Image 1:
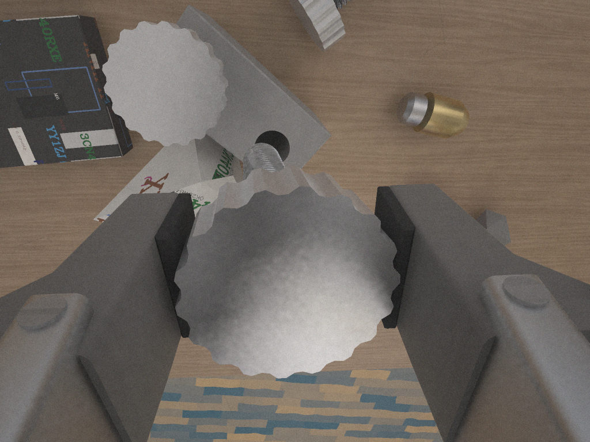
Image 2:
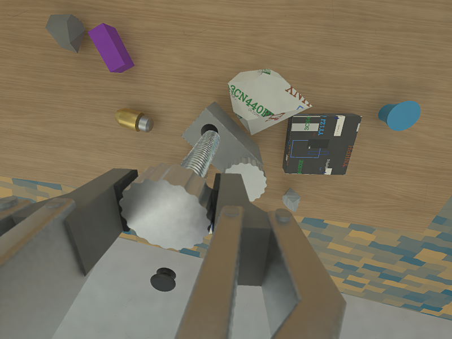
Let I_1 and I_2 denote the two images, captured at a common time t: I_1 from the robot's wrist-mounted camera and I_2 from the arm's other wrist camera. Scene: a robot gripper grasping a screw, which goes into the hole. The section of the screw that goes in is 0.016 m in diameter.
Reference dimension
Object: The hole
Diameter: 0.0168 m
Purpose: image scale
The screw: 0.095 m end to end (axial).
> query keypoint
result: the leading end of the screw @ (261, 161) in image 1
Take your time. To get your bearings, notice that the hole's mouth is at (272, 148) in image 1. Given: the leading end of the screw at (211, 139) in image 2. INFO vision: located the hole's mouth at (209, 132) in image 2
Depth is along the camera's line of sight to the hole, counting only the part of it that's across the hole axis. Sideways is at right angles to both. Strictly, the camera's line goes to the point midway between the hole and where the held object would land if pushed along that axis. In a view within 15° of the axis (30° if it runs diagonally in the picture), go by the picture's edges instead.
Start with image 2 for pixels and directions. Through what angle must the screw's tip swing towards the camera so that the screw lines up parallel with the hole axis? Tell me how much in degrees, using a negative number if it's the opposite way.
-5

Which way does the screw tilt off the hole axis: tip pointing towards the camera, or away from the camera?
Towards

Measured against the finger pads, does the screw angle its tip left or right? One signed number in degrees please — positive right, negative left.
6
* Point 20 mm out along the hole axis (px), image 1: (273, 161)
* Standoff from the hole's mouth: 20 mm
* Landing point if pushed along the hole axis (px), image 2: (214, 133)
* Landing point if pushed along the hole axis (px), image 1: (261, 148)

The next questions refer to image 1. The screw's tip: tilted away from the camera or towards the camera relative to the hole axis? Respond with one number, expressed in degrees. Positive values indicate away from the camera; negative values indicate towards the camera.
4
